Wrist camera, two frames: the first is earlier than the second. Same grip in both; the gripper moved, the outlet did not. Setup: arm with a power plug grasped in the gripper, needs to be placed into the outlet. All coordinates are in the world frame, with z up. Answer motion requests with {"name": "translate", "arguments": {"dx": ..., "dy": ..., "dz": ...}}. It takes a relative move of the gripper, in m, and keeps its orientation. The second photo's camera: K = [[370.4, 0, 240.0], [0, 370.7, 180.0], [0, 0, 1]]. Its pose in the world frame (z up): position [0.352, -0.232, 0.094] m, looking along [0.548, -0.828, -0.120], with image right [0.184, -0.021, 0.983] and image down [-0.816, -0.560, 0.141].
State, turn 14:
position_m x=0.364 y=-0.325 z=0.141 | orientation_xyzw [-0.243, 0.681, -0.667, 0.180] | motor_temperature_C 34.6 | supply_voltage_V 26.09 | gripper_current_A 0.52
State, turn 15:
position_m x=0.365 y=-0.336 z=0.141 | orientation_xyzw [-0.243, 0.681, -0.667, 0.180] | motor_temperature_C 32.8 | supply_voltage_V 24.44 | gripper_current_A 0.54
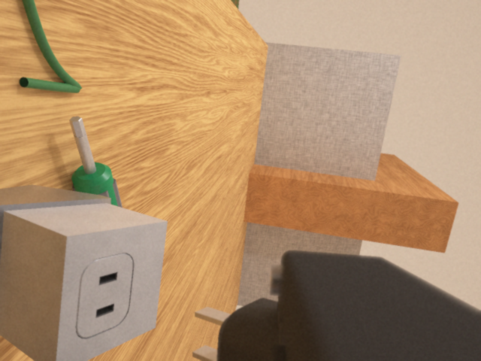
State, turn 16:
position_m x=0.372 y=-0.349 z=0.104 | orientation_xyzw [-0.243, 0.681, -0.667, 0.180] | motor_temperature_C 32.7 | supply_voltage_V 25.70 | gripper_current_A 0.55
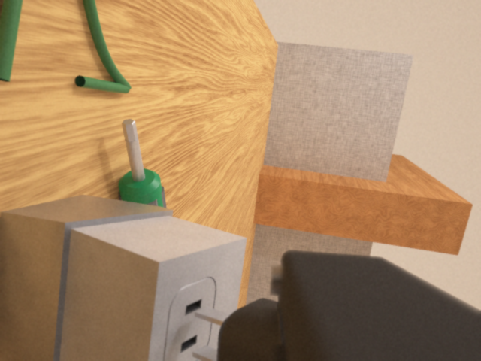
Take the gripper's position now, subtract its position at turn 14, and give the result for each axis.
x=0.008 y=-0.024 z=-0.037

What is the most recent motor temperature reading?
32.7 C

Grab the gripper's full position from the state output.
x=0.372 y=-0.349 z=0.104
